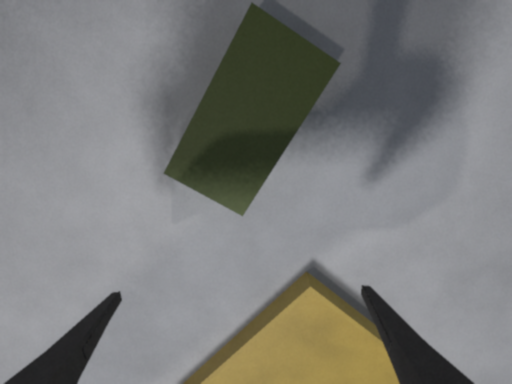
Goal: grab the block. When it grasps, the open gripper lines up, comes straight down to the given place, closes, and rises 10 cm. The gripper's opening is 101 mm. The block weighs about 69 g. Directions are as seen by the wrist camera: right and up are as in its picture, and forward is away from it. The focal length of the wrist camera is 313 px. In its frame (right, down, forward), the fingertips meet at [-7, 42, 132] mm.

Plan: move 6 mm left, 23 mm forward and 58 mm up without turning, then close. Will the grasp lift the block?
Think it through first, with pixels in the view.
Open fingertips: [128, 163] and [332, 157]
Their height above the table: 7 mm
Way in: clear.
The fingers overlap it by 17 mm from their tips.
Width at the pads: 49 mm
Once gripped, the pads press on it about 15° from head-on.
Weight: about 69 g
Center of mass: [247, 118], 26 mm horizontally from the middle of where it's gripped
The pads can hold that.
Answer: Yes.
